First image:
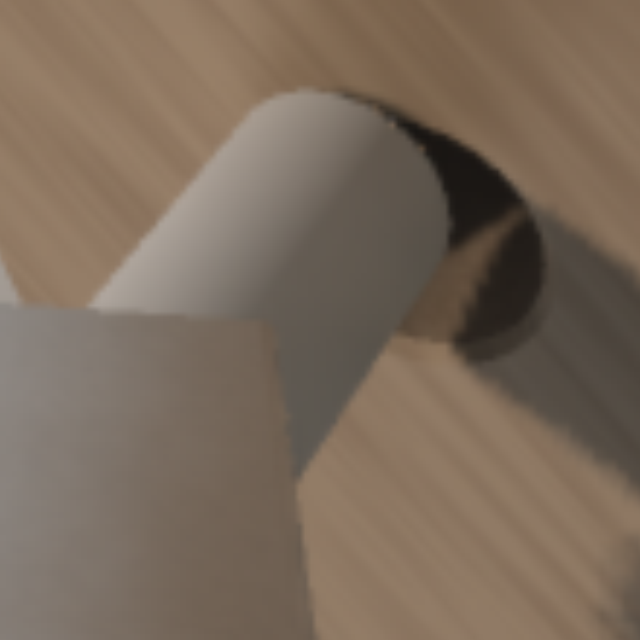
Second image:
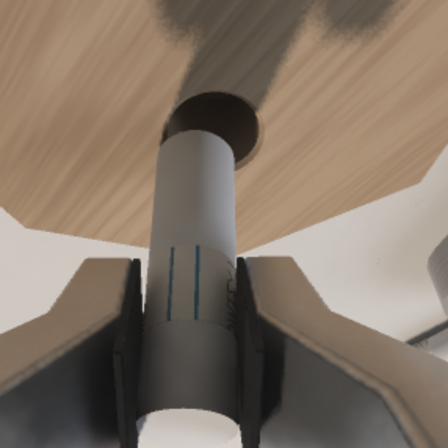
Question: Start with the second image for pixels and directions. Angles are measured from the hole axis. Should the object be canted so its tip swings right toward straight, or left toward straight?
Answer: Left
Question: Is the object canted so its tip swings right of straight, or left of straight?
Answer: Right
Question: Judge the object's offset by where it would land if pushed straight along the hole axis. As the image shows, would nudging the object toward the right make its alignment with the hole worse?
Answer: No
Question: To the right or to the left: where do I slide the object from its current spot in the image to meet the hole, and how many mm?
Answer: To the right, 3 mm
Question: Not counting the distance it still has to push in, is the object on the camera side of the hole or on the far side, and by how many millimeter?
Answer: On the far side, 4 mm.
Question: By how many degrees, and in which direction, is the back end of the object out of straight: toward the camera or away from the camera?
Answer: 4°, away from the camera
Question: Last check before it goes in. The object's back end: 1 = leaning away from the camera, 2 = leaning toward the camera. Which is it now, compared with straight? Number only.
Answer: 1
